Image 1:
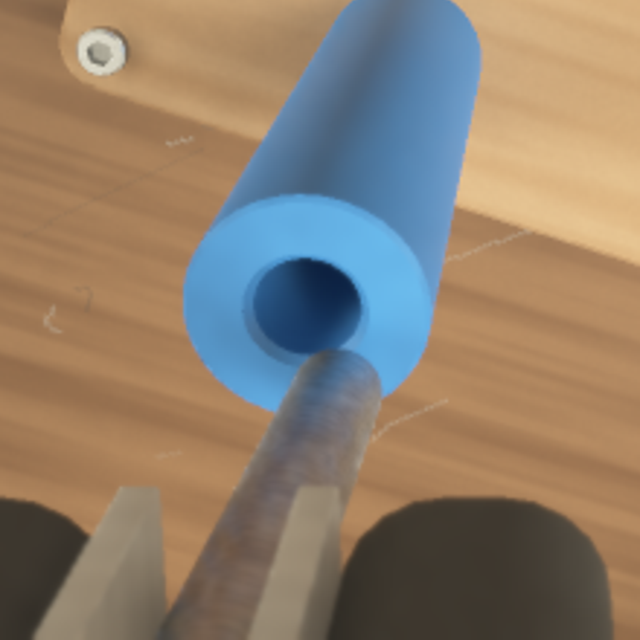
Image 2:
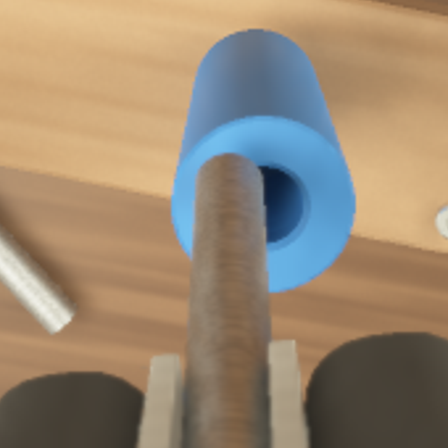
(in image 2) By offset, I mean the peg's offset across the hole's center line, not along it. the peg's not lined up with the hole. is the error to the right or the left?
to the left
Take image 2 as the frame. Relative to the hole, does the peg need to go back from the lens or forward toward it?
Back from the lens, 3.6 mm.
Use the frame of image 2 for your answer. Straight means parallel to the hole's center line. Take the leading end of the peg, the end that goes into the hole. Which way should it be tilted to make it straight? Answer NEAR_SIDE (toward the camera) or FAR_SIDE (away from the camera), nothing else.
FAR_SIDE
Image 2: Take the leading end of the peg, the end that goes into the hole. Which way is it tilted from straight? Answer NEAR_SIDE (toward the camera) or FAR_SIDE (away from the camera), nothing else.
NEAR_SIDE
